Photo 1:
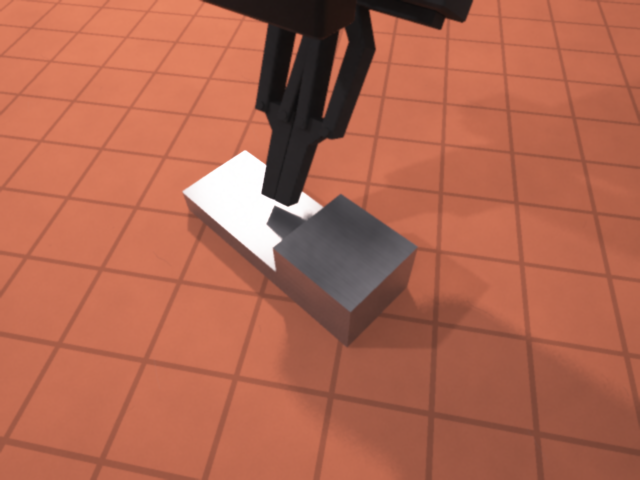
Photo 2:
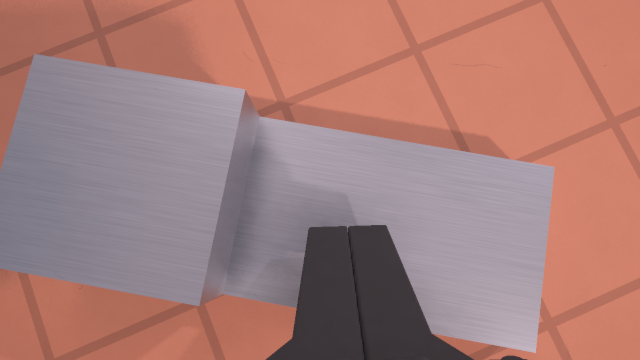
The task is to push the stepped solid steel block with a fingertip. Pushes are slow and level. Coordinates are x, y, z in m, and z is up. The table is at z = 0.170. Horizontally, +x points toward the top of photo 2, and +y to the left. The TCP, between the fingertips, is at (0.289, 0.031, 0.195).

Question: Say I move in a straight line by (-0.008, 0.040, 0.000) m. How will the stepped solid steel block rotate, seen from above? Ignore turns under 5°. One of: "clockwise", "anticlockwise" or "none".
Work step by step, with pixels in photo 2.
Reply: The push goes from (347, 247) to (186, 278).
In photo 2, it goes mostly left.
The center of mass is at (250, 204). Projected to the push's height, it's at (242, 200).
The push's line passes below the center of mass.
Pushing left, below the center of mass, turns it clockwise.
Answer: clockwise
